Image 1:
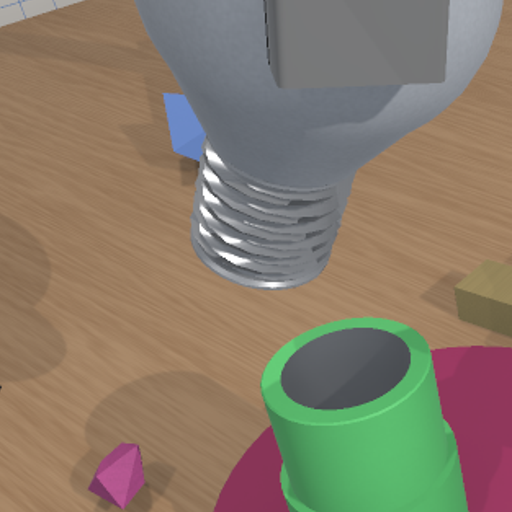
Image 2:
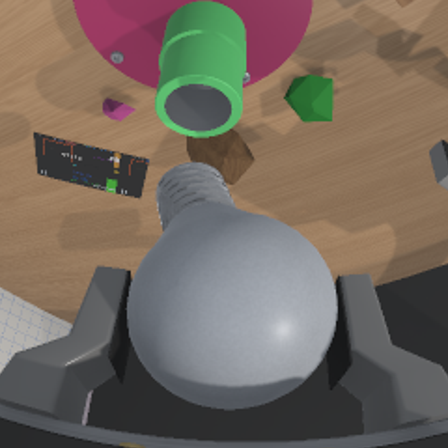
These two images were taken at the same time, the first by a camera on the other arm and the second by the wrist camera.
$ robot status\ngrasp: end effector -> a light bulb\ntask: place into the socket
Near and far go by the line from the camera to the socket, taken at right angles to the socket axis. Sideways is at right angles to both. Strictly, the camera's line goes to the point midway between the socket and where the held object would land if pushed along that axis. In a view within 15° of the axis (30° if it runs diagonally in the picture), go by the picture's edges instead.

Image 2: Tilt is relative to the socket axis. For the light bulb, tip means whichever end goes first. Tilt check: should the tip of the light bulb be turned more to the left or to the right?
right
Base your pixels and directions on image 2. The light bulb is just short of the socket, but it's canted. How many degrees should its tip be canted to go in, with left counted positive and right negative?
-14°
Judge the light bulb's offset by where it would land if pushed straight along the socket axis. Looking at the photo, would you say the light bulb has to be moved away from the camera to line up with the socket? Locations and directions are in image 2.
No
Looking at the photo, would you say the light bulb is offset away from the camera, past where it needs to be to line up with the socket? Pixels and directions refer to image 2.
Yes
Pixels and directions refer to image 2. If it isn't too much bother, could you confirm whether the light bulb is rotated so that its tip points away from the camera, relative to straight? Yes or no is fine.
Yes
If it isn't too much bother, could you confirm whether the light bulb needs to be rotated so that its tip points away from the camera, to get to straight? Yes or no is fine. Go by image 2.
No
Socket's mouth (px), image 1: (346, 366)
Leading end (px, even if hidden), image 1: (261, 244)
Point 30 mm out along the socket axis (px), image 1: (316, 245)
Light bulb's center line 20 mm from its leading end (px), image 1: (279, 162)
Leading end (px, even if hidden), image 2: (189, 189)
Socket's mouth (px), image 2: (198, 108)
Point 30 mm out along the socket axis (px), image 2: (191, 168)
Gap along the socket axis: 32.6 mm
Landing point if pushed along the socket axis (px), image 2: (196, 125)
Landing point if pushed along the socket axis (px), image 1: (299, 377)
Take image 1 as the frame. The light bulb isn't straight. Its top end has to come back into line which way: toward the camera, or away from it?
away
